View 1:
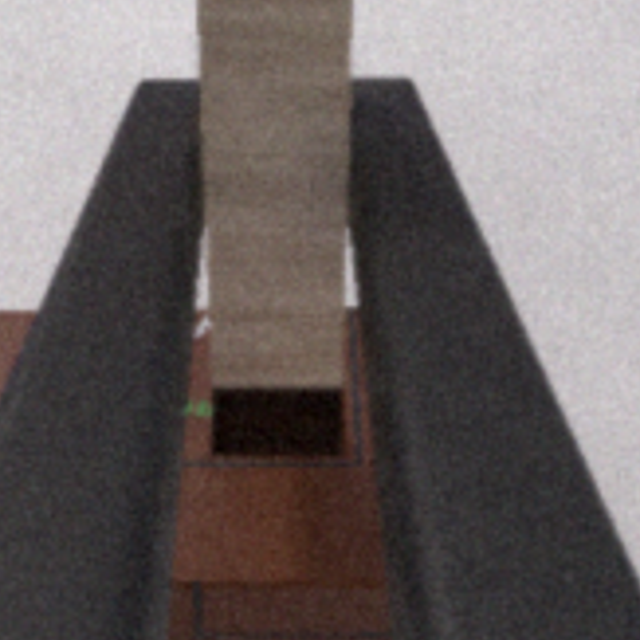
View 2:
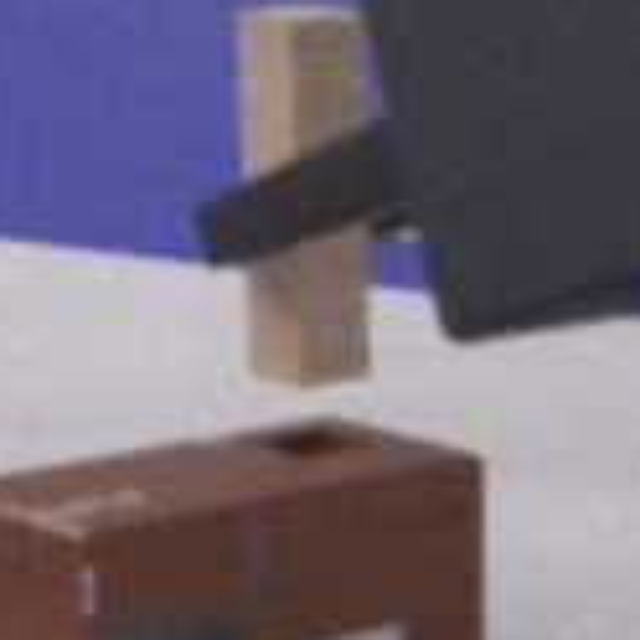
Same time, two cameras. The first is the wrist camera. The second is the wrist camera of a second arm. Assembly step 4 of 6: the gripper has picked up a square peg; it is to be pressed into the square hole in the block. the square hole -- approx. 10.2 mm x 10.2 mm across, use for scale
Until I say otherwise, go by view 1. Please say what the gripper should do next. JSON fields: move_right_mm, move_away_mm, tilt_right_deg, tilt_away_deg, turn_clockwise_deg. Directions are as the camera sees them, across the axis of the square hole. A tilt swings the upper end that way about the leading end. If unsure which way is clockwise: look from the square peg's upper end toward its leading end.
{"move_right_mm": 0.1, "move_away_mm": 0.1, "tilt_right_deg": 0, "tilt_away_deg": 0, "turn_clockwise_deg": 0}
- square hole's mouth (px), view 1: [278, 403]
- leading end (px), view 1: [276, 337]
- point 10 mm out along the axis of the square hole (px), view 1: [277, 311]
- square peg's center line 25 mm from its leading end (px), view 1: [275, 70]
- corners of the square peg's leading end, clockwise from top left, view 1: [214, 292], [338, 291], [342, 385], [211, 386]
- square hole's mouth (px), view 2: [311, 443]
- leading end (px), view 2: [309, 376]
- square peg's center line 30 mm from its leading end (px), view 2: [302, 100]
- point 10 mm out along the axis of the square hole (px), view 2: [309, 353]
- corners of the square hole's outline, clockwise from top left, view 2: [245, 442], [320, 428], [377, 444], [302, 458]
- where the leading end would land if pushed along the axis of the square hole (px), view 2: [311, 443]
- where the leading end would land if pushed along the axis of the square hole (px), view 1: [277, 405]
